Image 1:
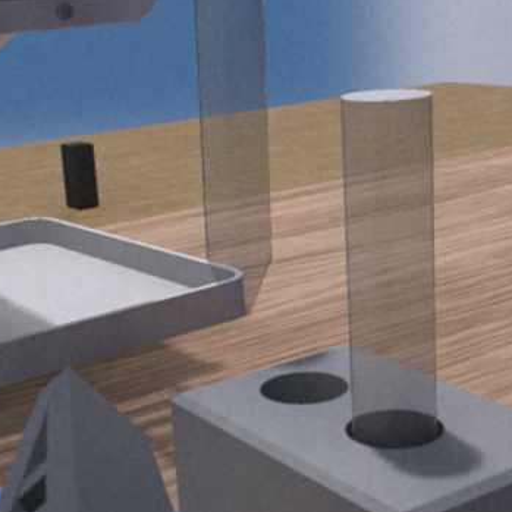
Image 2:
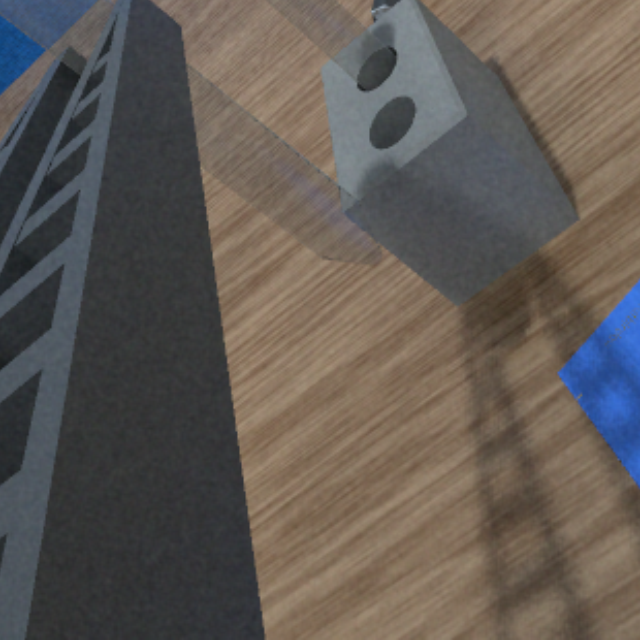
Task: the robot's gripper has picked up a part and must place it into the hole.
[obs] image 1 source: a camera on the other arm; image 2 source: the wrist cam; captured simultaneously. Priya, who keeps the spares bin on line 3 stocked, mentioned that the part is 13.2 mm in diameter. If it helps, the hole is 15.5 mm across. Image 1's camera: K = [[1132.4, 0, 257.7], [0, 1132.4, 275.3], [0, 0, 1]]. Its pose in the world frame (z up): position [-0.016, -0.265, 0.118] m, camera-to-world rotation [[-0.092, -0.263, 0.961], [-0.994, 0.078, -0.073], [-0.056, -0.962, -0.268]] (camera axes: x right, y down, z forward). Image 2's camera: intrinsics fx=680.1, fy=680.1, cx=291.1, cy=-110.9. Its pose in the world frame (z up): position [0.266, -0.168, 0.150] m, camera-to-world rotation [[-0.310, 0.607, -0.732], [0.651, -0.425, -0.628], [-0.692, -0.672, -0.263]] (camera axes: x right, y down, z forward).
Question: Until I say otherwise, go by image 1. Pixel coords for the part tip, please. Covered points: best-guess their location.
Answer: [241, 314]
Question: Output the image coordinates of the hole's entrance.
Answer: [304, 387]
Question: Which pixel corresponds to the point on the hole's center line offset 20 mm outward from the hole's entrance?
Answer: [298, 276]
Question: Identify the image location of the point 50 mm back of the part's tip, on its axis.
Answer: [231, 65]
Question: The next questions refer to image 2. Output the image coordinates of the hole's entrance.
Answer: [392, 121]
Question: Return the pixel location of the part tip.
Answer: [376, 257]
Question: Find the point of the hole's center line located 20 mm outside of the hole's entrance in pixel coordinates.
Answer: [339, 75]
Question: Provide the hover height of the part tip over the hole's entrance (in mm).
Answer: 2.6 mm
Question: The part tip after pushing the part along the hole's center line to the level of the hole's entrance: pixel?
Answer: [384, 264]
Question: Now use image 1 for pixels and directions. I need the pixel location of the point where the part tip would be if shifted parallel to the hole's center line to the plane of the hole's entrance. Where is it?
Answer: [242, 326]
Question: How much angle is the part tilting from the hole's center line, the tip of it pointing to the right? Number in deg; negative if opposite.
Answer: -1.2
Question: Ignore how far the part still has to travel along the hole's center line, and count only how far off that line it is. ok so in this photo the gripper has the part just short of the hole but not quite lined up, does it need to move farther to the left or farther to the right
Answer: farther to the right
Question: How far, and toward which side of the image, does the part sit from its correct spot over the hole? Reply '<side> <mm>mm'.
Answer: left 11.0mm
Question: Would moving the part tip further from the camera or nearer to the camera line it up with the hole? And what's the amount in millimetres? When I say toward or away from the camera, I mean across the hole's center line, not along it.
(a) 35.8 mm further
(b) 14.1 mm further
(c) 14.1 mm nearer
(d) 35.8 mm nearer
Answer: d
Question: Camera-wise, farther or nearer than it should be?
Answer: Farther
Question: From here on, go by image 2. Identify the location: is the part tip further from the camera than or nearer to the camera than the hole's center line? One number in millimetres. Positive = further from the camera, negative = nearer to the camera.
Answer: -27.7
